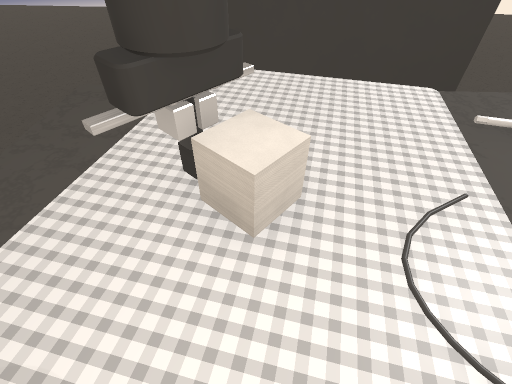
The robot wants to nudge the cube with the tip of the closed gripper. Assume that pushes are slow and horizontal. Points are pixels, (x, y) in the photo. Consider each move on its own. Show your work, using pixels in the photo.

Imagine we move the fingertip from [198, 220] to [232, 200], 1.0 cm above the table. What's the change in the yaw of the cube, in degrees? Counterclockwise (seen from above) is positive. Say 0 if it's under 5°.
Center of mass: [251, 170]
The line of the push goes through the center of mass.
That leaves almost no lever to turn it.
Answer: 0

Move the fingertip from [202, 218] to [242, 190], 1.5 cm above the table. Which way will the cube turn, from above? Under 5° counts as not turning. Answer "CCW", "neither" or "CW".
Center of mass: [251, 170]
The line of the push goes through the center of mass.
That leaves almost no lever to turn it.
Answer: neither

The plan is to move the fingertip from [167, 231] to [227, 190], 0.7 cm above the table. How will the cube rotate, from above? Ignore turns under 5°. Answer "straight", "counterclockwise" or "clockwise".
Center of mass: [251, 170]
Looking along the push, its line passes 1.5 cm left of the center of mass.
Pushing on the left turns it clockwise.
Answer: clockwise
